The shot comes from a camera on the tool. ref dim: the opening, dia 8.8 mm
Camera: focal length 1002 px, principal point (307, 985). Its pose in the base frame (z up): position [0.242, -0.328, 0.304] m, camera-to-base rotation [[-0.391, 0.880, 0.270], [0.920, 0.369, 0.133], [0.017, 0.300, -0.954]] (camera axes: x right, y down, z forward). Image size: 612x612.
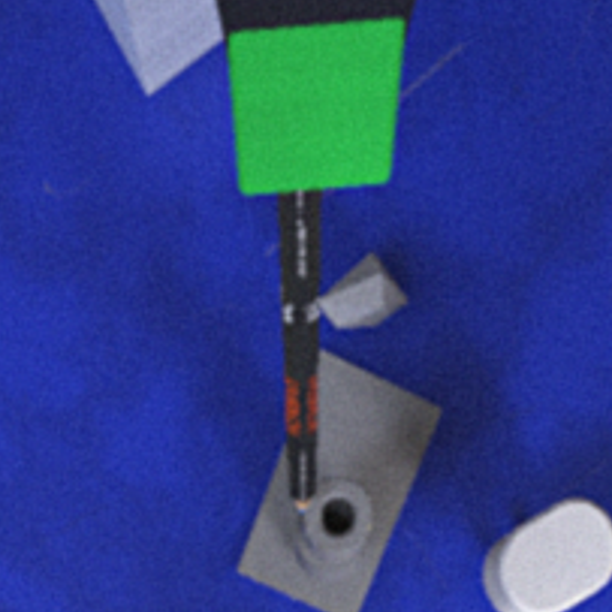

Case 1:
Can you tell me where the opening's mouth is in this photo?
(338, 515)

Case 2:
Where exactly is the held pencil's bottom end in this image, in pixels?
(302, 511)

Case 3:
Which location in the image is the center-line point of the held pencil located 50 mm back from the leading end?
(301, 388)

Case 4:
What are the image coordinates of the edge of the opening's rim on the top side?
(338, 496)

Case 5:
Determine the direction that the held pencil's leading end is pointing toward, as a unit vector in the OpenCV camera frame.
[0.00, 0.00, 1.00]

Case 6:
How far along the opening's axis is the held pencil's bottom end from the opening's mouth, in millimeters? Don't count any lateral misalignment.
Unclear when looking along the axis: probably 0 to 19 mm. A side view would help.

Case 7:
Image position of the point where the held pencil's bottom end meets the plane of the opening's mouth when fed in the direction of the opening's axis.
(302, 514)

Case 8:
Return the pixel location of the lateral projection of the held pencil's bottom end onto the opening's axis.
(339, 512)

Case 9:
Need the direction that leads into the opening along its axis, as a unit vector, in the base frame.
[0.00, 0.00, -1.00]

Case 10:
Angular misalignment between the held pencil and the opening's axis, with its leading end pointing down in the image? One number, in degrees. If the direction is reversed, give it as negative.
17

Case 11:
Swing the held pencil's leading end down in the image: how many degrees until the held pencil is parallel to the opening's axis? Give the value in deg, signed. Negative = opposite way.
-17

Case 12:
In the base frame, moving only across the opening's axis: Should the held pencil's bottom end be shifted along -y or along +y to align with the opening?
+y

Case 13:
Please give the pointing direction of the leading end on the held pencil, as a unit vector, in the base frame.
[0.27, 0.13, -0.95]

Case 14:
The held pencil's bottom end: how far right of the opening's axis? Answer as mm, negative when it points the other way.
-8.9

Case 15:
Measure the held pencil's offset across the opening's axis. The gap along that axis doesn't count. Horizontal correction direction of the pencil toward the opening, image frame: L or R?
R

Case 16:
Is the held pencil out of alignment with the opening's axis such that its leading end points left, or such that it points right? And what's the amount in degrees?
right, 1°
